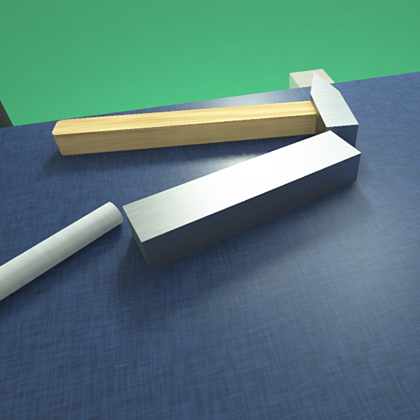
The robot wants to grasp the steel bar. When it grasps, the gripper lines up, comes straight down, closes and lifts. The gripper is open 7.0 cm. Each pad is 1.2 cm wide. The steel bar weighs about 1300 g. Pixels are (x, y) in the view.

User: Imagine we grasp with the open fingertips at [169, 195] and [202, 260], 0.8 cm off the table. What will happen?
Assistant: It swings in the fingers, since they grip too far from its center of mass.
